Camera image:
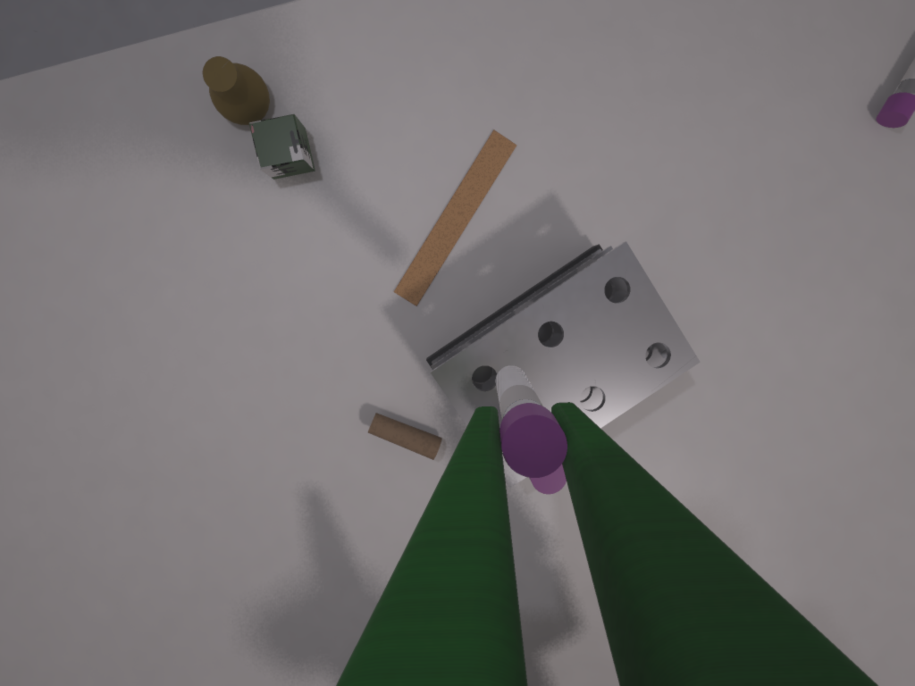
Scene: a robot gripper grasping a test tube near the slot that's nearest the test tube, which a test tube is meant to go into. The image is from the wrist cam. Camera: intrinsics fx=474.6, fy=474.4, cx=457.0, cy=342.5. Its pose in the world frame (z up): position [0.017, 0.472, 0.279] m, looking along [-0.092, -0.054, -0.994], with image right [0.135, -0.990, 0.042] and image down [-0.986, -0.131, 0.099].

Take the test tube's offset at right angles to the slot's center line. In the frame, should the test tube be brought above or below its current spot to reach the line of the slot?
Below

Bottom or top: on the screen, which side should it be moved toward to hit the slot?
bottom

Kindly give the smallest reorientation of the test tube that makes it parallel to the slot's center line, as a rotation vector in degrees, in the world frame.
[5, 1, 0]

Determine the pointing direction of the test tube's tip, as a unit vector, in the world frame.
[0.02, -0.09, -1.00]

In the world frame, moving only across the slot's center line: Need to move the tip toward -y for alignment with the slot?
No

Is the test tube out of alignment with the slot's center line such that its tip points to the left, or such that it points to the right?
Right

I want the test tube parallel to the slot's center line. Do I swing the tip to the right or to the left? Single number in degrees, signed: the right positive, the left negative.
-5
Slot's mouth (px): x=484, y=378
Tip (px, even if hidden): x=511, y=380
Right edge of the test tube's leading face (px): x=525, y=380
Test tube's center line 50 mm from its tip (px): x=522, y=412
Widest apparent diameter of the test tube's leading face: 28 px
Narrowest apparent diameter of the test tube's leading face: 27 px
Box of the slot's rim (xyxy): [471, 365, 498, 391]

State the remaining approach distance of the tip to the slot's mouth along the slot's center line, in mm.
Can't tell exactly when looking along the axis: about 32 to 56 mm. A side view would settle it.
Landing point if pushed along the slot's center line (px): x=497, y=365
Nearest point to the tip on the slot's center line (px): x=495, y=396
